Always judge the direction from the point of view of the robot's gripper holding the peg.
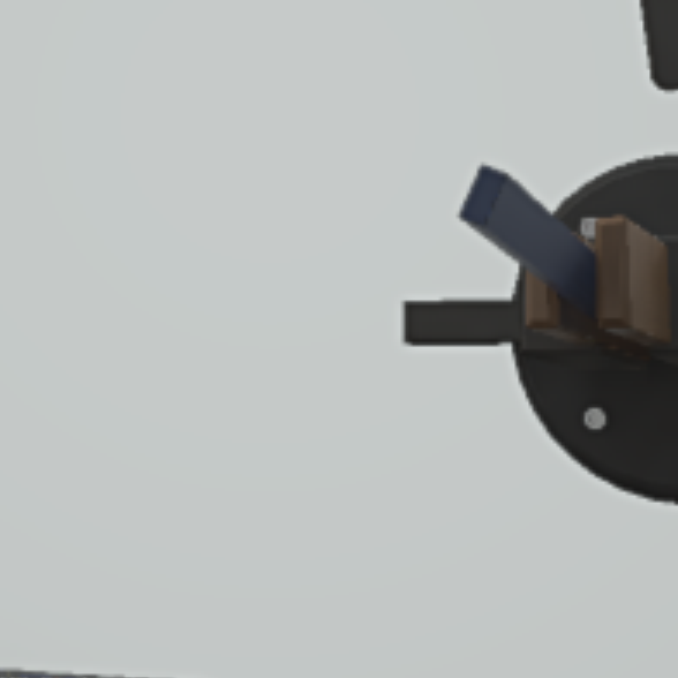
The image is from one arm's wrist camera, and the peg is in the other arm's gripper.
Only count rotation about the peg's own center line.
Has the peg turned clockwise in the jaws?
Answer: no
